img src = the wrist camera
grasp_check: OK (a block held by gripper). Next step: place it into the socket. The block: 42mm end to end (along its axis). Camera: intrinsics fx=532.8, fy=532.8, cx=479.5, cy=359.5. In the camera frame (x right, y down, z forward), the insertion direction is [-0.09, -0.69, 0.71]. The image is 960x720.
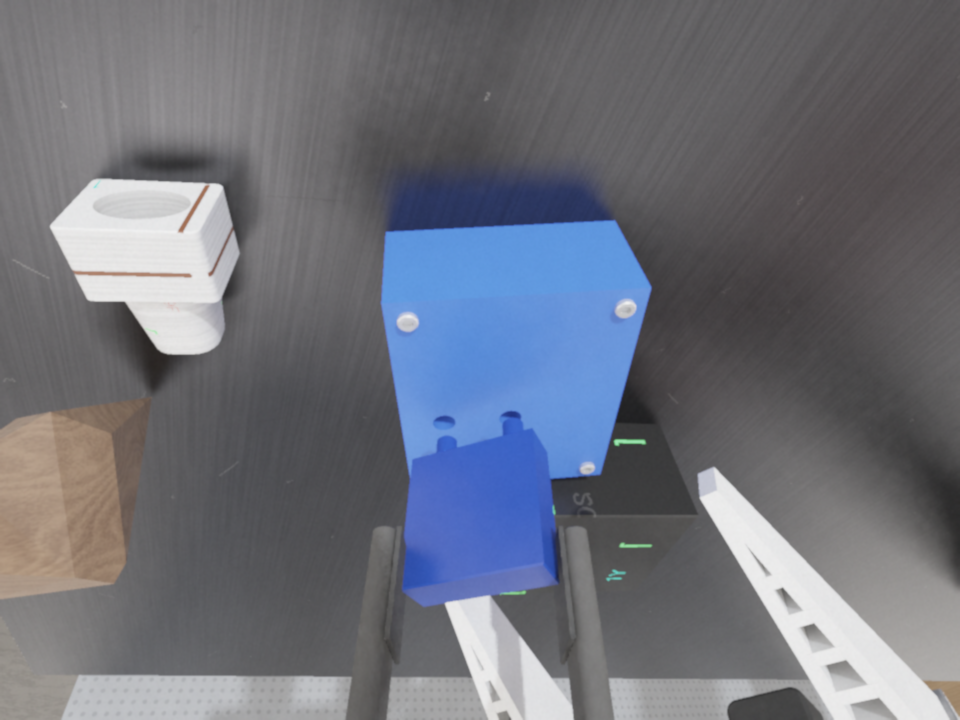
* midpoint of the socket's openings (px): (477, 420)
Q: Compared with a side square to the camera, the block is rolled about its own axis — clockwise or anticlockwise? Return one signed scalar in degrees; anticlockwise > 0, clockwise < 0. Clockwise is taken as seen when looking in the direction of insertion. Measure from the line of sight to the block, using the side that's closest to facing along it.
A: 24
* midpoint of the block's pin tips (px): (479, 431)
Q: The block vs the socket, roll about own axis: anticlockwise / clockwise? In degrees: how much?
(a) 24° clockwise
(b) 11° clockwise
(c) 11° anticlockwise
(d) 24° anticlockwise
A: d
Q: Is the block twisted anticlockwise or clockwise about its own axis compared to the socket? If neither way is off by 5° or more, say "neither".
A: anticlockwise
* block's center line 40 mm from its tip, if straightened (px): (496, 576)
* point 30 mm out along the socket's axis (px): (488, 512)
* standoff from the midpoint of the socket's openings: 9 mm
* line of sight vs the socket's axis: 51°
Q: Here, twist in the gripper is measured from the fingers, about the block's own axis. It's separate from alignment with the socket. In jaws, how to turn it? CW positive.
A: +24°
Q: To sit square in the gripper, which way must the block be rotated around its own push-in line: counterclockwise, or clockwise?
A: It must be rotated clockwise, by 24 degrees.
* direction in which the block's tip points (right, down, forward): [0.00, -0.72, 0.70]
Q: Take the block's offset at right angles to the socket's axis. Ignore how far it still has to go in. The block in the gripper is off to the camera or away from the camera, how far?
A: To the camera, 7 mm.
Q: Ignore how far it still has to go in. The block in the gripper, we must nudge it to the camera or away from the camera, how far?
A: Away from the camera, 7 mm.
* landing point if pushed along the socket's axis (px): (476, 405)
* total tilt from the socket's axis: 6°
